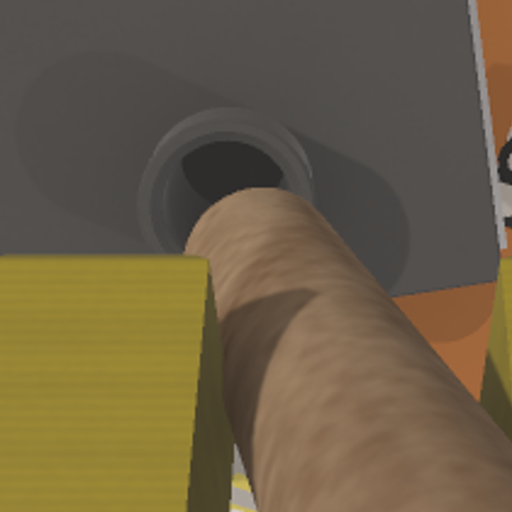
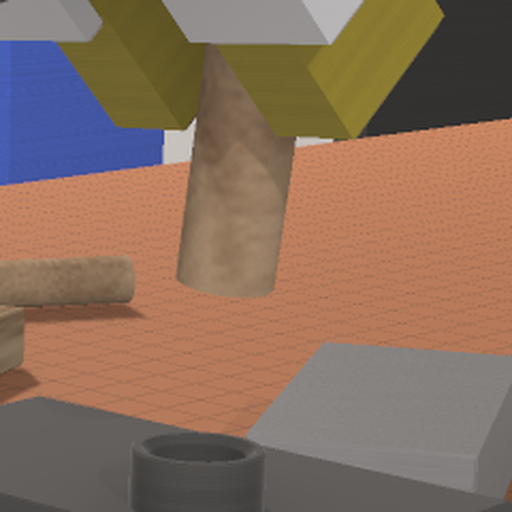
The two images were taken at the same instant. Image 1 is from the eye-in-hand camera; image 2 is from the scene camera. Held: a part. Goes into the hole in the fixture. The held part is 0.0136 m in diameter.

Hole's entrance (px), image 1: (226, 206)
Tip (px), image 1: (260, 263)
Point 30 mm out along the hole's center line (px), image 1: (215, 285)
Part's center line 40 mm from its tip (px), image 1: (363, 450)
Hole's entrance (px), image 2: (198, 447)
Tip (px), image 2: (224, 281)
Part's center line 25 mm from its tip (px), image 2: (249, 105)
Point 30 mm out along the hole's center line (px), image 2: (205, 237)
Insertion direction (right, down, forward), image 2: [0.00, 0.98, 0.21]
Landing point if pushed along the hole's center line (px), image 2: (218, 452)
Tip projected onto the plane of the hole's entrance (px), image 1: (262, 203)
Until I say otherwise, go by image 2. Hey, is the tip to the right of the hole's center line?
Yes
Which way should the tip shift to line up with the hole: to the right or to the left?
Left
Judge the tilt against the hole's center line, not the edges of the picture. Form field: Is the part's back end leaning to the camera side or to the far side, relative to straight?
The back end leans 7° to the camera side.
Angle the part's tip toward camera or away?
toward
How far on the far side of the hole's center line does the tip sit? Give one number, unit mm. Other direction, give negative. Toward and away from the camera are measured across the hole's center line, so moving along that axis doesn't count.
-2.5
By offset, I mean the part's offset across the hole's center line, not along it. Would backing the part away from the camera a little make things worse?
No
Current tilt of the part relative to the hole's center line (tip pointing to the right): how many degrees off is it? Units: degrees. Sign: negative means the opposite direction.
-6
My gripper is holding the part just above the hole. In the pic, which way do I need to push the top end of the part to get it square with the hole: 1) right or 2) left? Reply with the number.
2
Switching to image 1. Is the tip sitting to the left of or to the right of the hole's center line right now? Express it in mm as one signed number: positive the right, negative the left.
3.8
